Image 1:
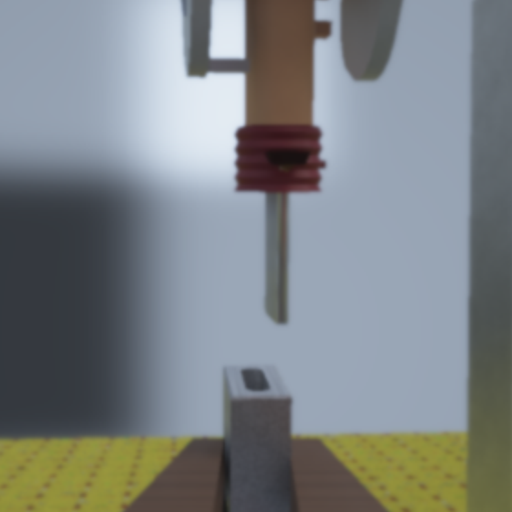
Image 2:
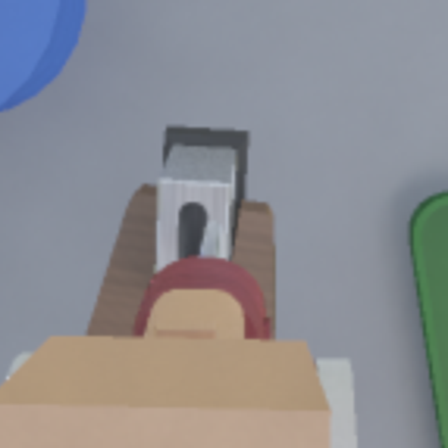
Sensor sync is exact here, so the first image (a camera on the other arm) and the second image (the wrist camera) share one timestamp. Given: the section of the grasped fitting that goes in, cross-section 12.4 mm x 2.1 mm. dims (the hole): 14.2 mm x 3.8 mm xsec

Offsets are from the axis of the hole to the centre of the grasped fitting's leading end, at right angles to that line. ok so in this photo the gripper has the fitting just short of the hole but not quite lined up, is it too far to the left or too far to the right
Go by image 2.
too far to the right
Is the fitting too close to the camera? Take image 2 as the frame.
Yes.
